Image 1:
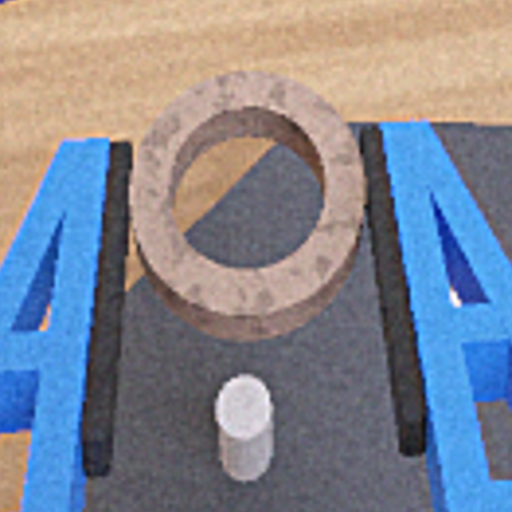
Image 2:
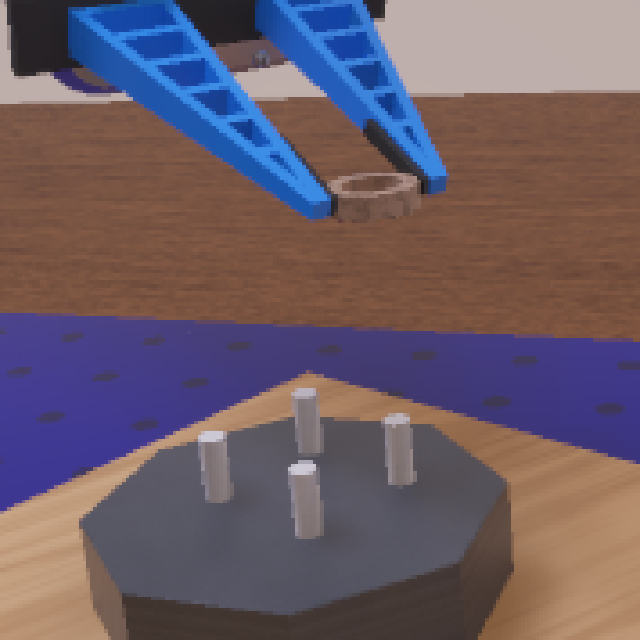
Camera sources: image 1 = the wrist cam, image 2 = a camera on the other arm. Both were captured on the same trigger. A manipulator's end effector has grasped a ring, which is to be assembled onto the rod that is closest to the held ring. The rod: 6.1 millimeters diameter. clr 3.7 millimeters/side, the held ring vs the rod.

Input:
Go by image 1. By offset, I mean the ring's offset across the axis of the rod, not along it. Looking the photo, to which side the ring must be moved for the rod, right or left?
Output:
Left
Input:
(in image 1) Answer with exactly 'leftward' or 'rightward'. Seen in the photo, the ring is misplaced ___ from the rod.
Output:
rightward
